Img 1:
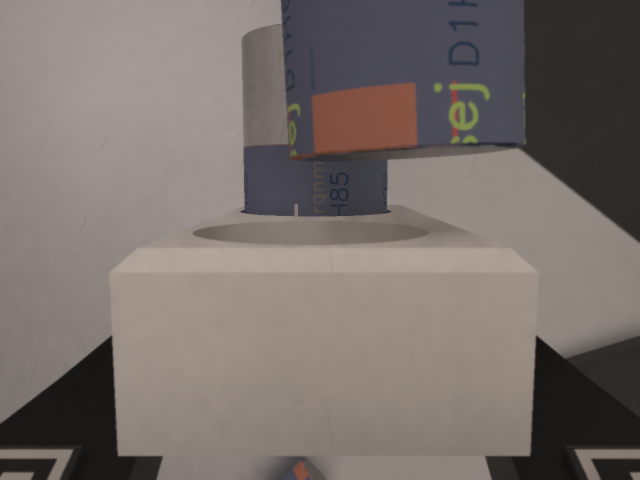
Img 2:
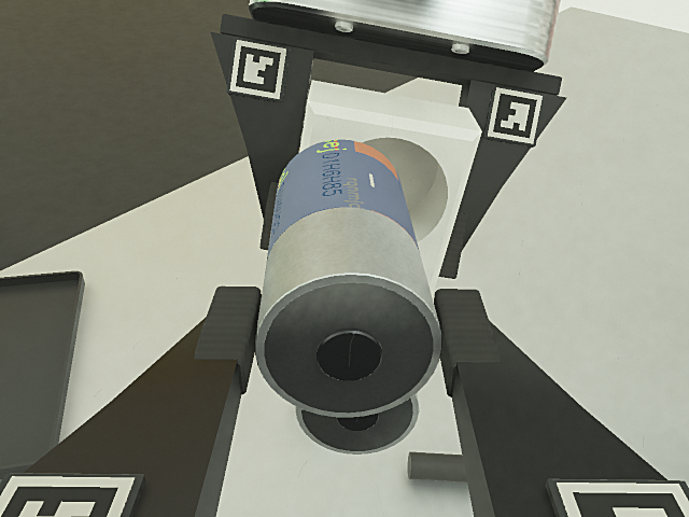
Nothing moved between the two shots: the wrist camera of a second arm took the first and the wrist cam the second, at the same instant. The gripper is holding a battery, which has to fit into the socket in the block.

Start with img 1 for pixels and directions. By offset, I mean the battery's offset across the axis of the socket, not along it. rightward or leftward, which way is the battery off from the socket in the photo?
rightward
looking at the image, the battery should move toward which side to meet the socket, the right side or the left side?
the left side
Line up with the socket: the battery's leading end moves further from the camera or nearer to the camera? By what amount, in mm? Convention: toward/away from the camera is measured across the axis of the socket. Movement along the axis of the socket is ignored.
Further, 1.6 mm
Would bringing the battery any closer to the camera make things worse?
Yes
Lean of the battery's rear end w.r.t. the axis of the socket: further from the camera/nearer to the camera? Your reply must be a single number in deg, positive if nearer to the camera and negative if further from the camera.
-1
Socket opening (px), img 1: (311, 230)
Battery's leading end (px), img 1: (403, 155)
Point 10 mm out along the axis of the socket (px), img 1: (311, 163)
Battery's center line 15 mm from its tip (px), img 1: (400, 48)
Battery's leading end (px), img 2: (339, 198)
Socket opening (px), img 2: (385, 197)
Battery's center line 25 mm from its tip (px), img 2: (342, 247)
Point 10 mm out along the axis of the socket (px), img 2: (387, 213)
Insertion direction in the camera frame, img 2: [0.01, -0.51, 0.86]
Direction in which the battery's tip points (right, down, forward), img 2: [-0.04, -0.53, 0.85]
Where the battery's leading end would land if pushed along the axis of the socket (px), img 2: (340, 182)
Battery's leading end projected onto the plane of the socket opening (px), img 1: (402, 232)
